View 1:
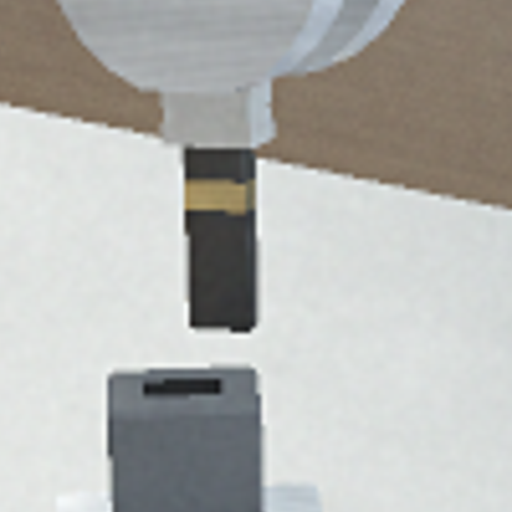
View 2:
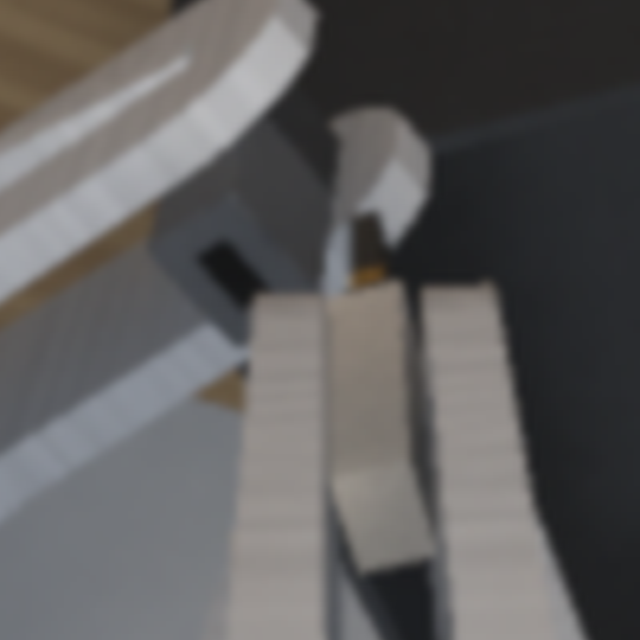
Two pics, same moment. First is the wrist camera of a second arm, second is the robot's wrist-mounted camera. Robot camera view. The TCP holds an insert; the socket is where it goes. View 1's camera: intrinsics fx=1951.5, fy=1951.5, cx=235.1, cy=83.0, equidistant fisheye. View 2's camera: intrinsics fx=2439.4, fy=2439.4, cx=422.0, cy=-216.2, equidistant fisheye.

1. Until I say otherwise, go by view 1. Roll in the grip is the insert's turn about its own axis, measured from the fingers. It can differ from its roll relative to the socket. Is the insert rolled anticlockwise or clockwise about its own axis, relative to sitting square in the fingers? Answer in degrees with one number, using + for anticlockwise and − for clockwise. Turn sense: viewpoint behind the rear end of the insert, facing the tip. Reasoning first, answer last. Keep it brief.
Across its tip, its midline runs from [193, 324] to [255, 329]
Square in the fingers, that would run from [197, 322] to [252, 330]
So it's rolled about 13° anticlockwise
Final answer: 13

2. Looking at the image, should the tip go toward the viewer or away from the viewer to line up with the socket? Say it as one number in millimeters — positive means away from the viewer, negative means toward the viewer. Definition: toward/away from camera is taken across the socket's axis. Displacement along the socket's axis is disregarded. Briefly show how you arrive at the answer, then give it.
View 1: tip at [224, 326], socket at [183, 387]
View 2: tip at [371, 242], socket at [233, 275]
Let g be the gap along the axis, d the offset away from view 1's camera, and s the offset to the right in view 1
s ≈ 2.9 mm
In view 1 it looks 4.1 mm out along the axis: 0.92 g + 0.38 d = 4.1
In view 2 it looks -3.8 mm out along the axis: 0.5 g - 0.64 d + 0.58 s = -3.8
Solving: g = 0.7 mm, d = 9.1 mm
Final answer: -9.1

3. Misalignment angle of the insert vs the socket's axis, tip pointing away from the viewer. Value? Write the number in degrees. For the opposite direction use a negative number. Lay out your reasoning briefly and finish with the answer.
If it were straight, the insert would be seen about 69° from end-on
It's seen about 74° from end-on
Its rear end leans 74 - 69 = 5° away from the viewer, so its tip points toward the viewer
Final answer: -5

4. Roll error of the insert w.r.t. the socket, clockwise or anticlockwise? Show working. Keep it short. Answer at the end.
Across its tip, its midline runs from [193, 324] to [255, 329]
Matched to the socket, that would run from [191, 328] to [257, 325]
So it's rolled about 23° clockwise
Final answer: Clockwise

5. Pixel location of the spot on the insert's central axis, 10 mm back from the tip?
[219, 185]

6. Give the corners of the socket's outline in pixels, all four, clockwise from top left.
[143, 380], [222, 377], [224, 394], [142, 397]

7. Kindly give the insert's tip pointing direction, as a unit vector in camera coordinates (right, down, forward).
[0.03, 0.99, 0.16]

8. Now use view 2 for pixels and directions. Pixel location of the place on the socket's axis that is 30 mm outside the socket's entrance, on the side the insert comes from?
[181, 541]

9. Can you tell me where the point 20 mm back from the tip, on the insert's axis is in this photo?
[378, 394]

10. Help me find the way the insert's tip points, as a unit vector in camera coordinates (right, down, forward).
[-0.04, -0.26, 0.96]

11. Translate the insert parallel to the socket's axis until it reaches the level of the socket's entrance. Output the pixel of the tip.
[372, 237]

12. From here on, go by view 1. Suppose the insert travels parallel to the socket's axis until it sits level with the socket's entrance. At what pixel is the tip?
[224, 335]
